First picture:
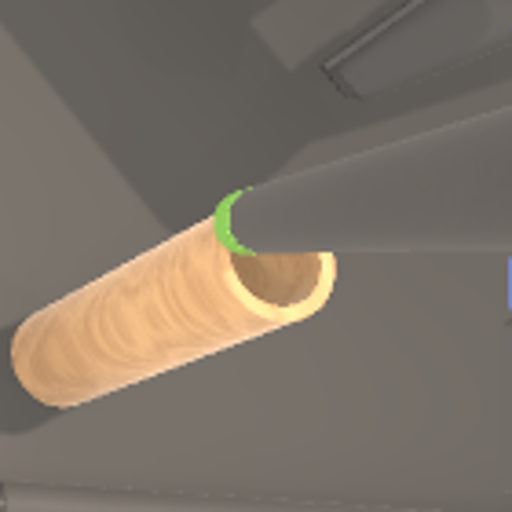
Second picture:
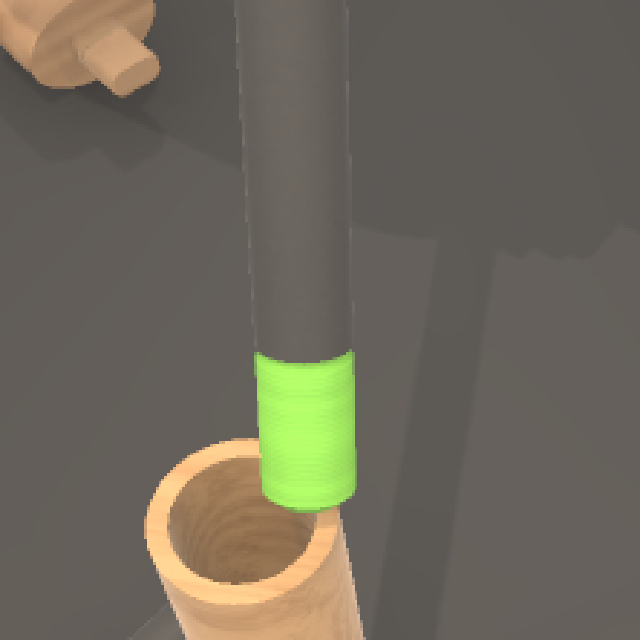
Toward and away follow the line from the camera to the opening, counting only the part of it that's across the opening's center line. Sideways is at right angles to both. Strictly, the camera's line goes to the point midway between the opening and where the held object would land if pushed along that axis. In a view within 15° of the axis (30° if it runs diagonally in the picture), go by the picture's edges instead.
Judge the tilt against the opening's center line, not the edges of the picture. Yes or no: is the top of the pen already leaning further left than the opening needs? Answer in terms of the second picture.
no

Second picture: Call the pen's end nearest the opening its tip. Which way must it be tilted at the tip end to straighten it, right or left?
right

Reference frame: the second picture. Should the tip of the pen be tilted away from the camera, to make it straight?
Yes

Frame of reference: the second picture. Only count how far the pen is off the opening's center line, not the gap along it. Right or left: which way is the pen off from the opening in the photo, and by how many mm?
Right, 5 mm
